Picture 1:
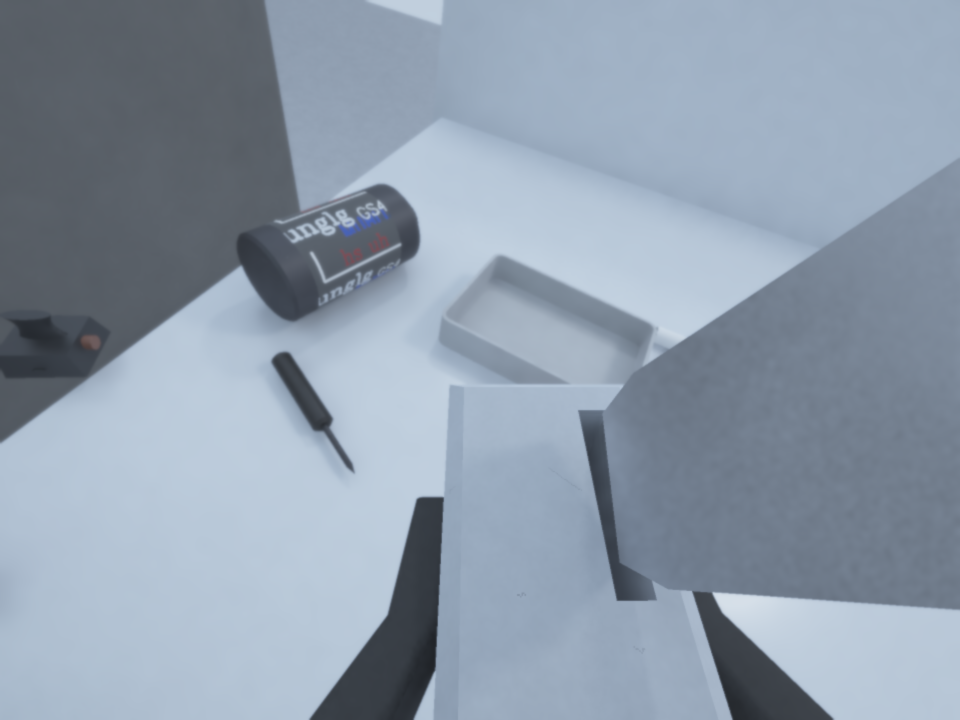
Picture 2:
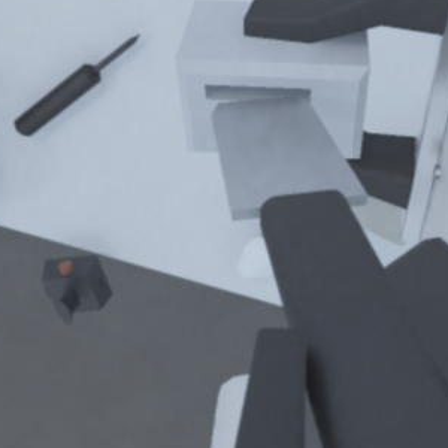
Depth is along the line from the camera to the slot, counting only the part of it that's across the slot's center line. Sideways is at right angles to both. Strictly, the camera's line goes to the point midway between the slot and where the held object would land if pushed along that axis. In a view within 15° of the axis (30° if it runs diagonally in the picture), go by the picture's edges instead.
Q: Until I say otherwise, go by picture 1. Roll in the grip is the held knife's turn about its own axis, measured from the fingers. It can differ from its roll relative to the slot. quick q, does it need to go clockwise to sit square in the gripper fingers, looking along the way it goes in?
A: yes
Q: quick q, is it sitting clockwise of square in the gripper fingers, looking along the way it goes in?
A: no
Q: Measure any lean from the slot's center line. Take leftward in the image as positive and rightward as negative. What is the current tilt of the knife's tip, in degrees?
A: 21.6°
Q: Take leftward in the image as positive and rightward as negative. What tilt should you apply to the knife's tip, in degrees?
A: -21.6°
